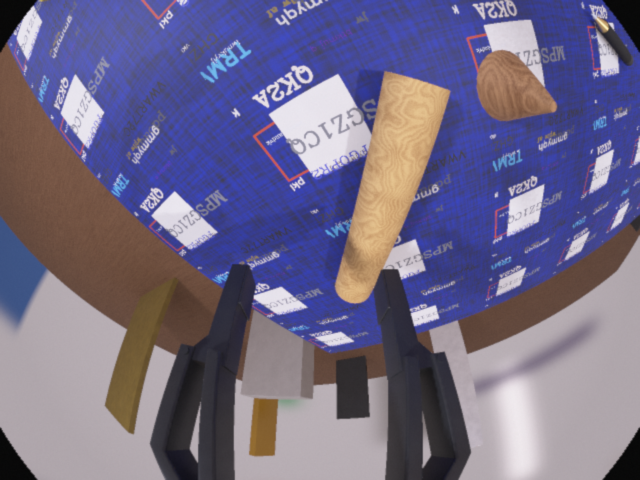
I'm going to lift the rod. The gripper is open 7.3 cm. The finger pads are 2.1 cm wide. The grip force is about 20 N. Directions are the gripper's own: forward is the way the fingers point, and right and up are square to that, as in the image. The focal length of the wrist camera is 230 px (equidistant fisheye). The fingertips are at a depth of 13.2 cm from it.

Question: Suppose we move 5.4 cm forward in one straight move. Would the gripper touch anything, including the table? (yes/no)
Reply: yes
